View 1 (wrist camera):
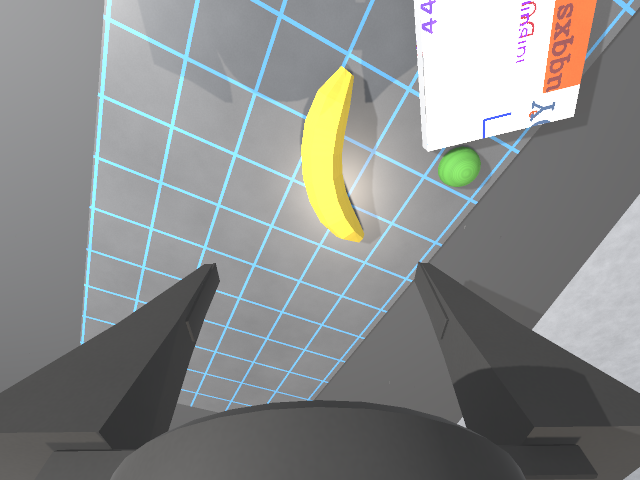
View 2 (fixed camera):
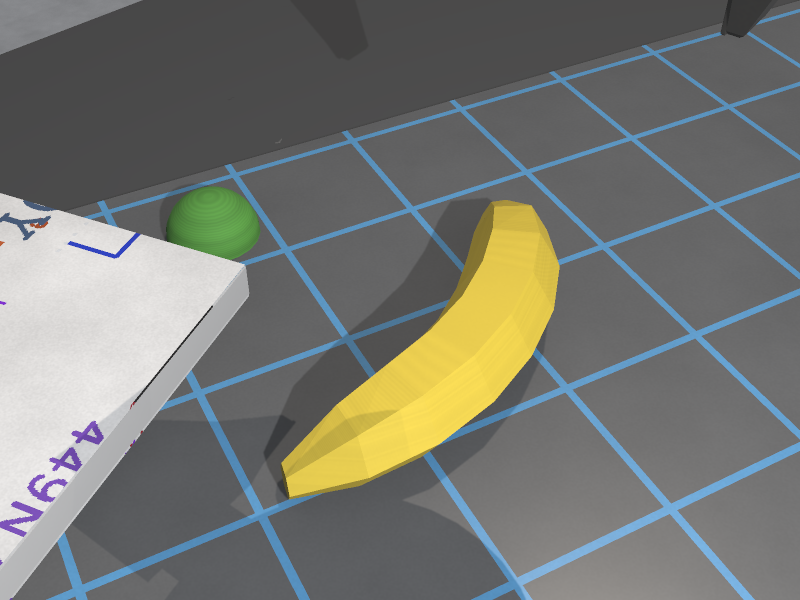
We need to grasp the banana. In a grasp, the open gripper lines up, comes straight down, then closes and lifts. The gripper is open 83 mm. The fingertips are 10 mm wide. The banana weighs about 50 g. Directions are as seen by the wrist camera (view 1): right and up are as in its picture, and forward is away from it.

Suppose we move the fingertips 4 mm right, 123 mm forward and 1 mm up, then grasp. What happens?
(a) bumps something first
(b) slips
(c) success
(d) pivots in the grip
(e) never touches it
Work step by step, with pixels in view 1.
Open fingertips: (273, 254) and (372, 254)
Their height above the table: 15 mm
Way in: clear.
Between the pads: nothing. They close 9 mm to the side of it.
Answer: e

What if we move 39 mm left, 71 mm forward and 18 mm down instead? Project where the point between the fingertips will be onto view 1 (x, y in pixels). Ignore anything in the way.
(258, 287)

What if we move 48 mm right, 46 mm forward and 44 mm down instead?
(401, 340)

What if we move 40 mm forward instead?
(317, 263)

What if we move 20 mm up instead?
(317, 223)
